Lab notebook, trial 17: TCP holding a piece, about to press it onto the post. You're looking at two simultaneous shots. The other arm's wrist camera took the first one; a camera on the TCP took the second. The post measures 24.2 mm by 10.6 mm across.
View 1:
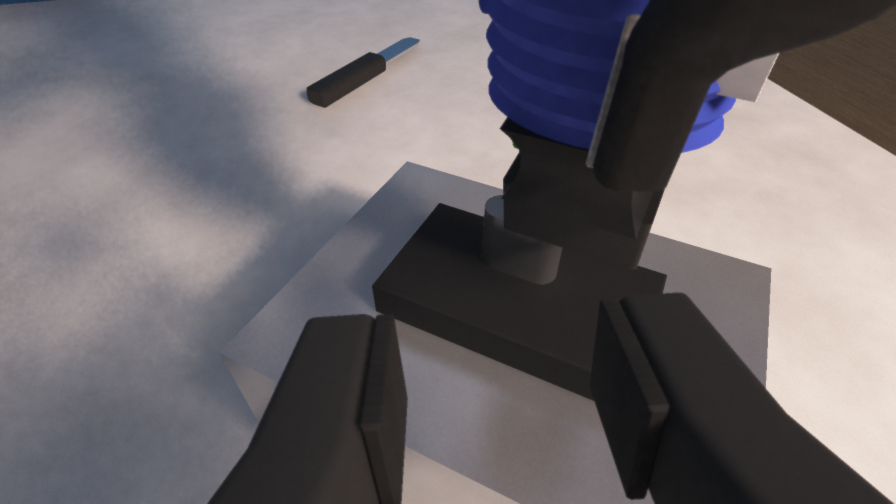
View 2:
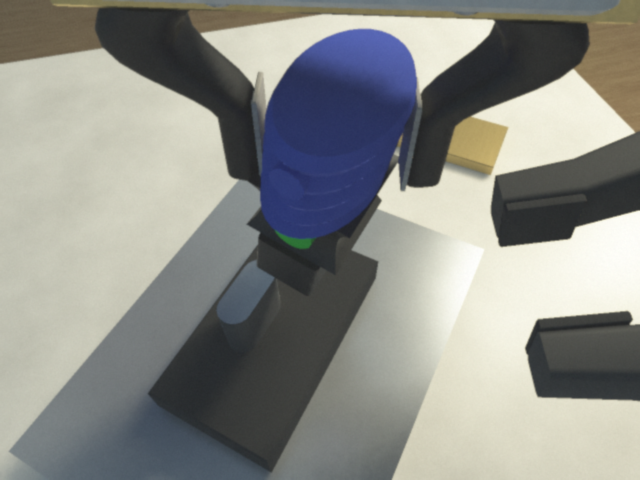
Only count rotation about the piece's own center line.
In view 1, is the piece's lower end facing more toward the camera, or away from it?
away
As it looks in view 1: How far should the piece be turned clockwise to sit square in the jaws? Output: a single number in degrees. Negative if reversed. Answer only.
-27
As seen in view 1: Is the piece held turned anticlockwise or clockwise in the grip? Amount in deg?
clockwise, 27°
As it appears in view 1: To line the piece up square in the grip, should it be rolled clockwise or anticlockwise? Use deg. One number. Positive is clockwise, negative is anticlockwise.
-27
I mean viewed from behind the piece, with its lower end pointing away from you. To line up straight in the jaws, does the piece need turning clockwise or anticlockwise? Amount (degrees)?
anticlockwise, 27°
